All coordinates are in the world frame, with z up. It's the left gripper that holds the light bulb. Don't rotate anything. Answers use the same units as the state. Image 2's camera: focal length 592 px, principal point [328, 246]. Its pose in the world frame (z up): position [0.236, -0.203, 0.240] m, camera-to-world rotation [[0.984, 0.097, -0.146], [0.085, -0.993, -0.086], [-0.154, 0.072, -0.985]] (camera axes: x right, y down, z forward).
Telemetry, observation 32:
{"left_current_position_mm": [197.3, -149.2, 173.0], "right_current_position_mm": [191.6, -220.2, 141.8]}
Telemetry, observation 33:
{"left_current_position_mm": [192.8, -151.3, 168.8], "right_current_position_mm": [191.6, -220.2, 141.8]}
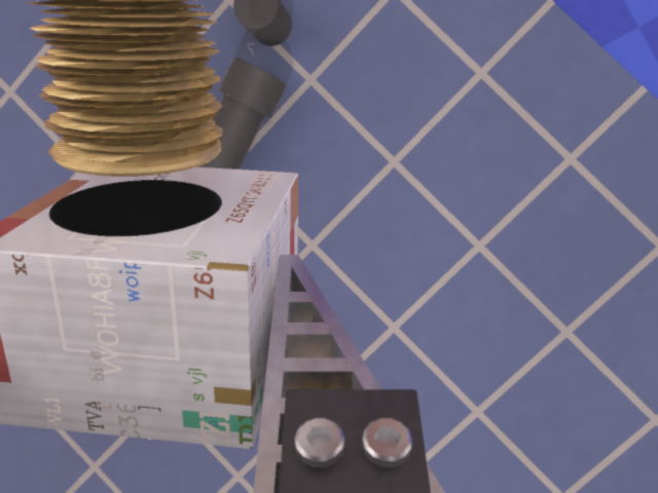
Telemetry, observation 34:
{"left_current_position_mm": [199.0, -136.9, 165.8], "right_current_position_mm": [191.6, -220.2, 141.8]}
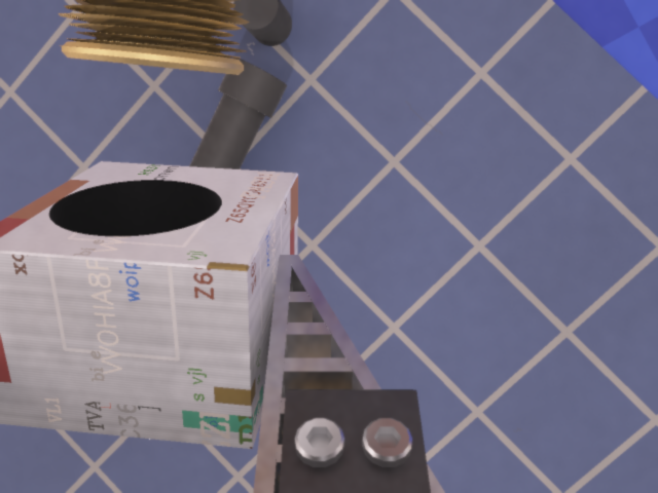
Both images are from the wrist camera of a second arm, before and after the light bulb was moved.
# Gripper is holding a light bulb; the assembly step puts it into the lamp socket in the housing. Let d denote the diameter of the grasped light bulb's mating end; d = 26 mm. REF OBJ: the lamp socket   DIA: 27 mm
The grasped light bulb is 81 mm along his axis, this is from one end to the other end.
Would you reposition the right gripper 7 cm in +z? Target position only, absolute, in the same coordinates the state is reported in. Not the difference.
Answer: [191.6, -220.2, 211.8]
